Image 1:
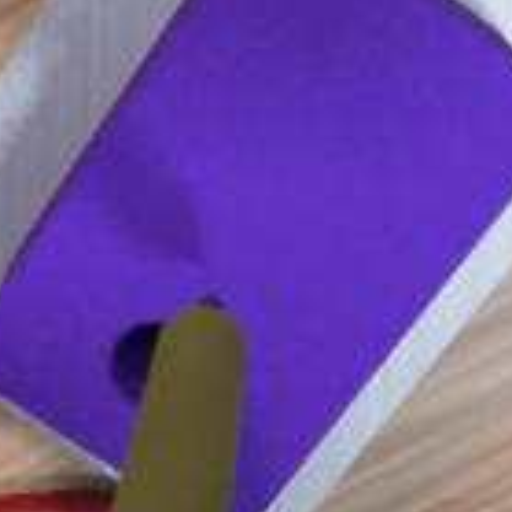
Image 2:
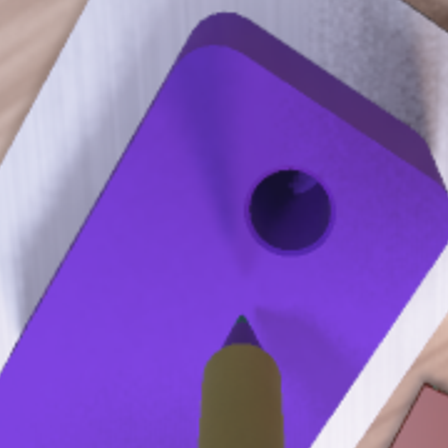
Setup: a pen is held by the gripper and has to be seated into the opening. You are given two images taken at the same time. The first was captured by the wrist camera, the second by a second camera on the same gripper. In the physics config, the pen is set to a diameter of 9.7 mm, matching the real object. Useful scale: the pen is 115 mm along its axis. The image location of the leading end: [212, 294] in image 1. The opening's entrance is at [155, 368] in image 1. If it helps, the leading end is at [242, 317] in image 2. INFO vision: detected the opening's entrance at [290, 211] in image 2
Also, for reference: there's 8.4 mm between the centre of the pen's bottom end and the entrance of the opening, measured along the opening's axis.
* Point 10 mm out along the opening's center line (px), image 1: [151, 395]
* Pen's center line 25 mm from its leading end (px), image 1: [201, 357]
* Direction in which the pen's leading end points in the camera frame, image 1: [0.10, -0.39, 0.92]
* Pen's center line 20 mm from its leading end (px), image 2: [241, 373]
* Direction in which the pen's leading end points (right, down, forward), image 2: [-0.11, -0.47, 0.88]
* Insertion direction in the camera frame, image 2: [-0.08, -0.45, 0.89]
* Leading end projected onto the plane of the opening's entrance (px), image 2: [243, 299]
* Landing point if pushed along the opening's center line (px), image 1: [214, 274]
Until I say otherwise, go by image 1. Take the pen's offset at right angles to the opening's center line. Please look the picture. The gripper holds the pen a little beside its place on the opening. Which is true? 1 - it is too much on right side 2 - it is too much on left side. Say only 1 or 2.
1
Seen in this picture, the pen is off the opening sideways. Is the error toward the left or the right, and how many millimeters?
Toward the right, 5.8 mm
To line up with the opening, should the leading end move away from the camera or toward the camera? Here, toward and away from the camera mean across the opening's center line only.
Away
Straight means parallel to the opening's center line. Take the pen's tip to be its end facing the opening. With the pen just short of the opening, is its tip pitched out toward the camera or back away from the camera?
Back away from the camera
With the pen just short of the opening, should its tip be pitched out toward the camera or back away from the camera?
Out toward the camera
